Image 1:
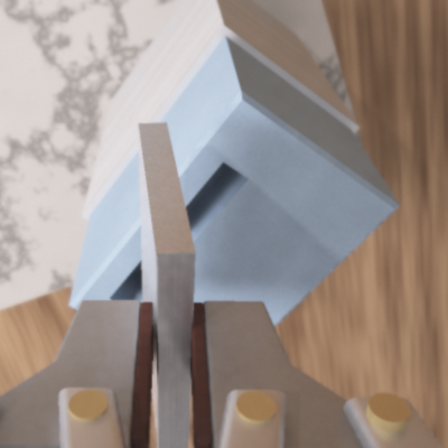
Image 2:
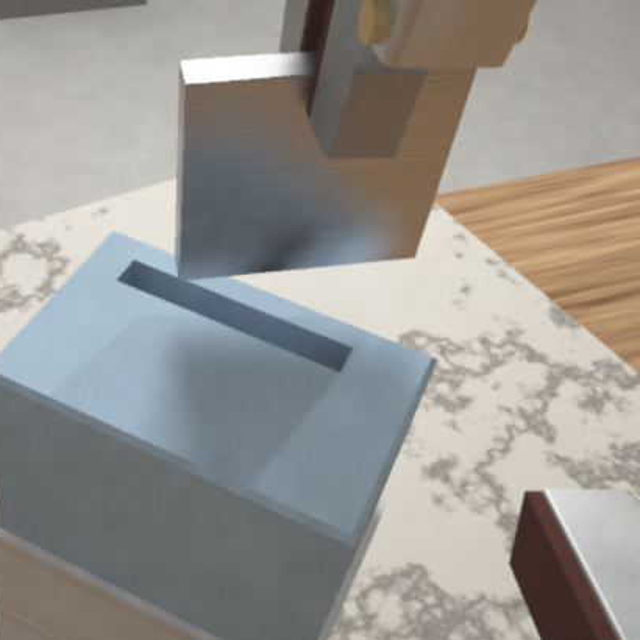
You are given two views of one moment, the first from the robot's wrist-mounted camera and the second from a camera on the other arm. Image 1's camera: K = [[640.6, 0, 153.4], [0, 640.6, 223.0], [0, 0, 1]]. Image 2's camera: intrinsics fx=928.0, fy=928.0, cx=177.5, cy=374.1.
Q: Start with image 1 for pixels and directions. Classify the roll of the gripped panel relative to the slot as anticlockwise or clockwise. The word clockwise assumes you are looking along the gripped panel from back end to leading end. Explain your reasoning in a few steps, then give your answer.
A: Across its leading end, its midline runs from x=140, y=217 to x=166, y=216
Matched to the slot, that would run from x=142, y=210 to x=164, y=222
So it's rolled about 36° anticlockwise
Answer: Anticlockwise

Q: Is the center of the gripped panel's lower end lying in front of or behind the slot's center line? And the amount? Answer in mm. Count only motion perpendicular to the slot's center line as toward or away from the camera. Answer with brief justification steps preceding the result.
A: Image 1: leading end at x=153, y=216, slot at x=174, y=242
Image 2: leading end at x=295, y=259, slot at x=232, y=313
Let g be the gap along the axis, d the offset away from image 1's camera, and s the offset to the right in image 1
s ≈ -4.5 mm
In image 1 it looks -5.0 mm out along the axis: 0.52 g + 0.85 d + 0.03 s = -5.0
In image 2 it looks 10.9 mm out along the axis: 0.73 g - 0.19 d - 0.66 s = 10.9
Solving: g = 8.1 mm, d = -10.7 mm
Answer: 10.7 mm in front

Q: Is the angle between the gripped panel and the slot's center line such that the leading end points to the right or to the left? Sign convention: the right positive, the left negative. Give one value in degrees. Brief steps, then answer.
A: Leading end at x=153, y=216
30 mm back along its center line: x=168, y=321
If it were straight, that would be at x=148, y=310
The difference has a component of 20.2 px to the right
At about 6.35 px/mm, that's 20.2 / 6.35 = 3.2 mm
Its back end leans asin(3.2 / 30) = 6° that way, so its leading end points to the left
Answer: -6

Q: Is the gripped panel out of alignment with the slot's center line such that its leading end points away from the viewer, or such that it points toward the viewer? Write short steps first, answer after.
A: Leading end at x=153, y=216
30 mm back along its center line: x=168, y=321
If it were straight, that would be at x=148, y=310
The difference has a component of 11.5 px away from the viewer
At about 5.05 px/mm, that's 11.5 / 5.05 = 2.3 mm
Its back end leans asin(2.3 / 30) = 4° that way, so its leading end points toward the viewer
Answer: Toward

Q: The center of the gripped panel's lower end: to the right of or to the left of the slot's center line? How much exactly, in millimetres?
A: 4.5 mm left
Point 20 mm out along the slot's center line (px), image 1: x=175, y=297
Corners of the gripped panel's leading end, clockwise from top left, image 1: x=138, y=123, x=166, y=121, x=166, y=294, x=142, y=296
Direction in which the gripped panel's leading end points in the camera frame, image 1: [-0.08, -0.56, 0.82]
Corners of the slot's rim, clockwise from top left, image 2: x=133, y=259, x=353, y=347, x=340, y=372, x=115, y=280
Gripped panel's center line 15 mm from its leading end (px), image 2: x=306, y=193
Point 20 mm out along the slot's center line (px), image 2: x=248, y=220
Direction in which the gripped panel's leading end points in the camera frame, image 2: [-0.02, 0.58, 0.81]
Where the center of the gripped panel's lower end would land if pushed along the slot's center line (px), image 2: x=287, y=293
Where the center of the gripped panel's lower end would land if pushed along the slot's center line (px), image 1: x=154, y=197

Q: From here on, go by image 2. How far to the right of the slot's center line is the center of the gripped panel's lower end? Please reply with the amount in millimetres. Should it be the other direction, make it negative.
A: 8.7

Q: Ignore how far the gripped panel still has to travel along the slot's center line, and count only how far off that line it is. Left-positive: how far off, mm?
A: -8.7 mm
